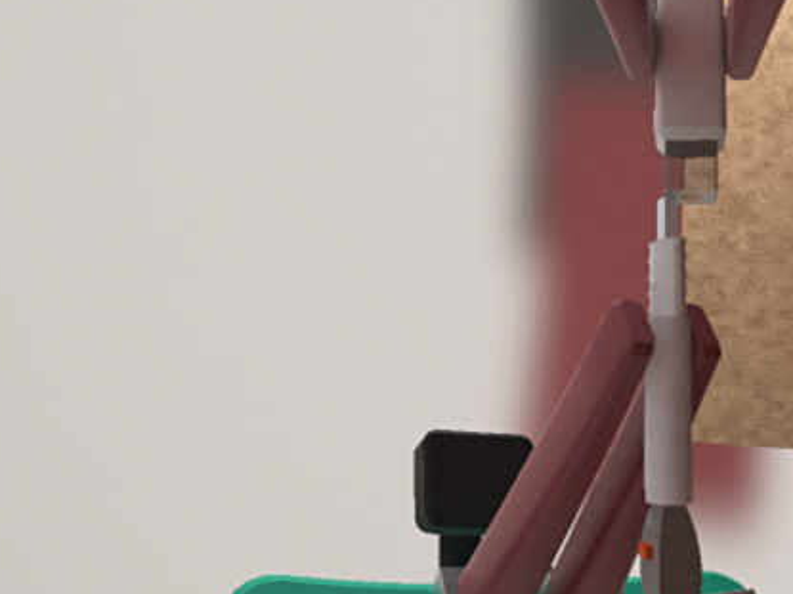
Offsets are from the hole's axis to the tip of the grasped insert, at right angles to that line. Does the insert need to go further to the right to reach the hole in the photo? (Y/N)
Y
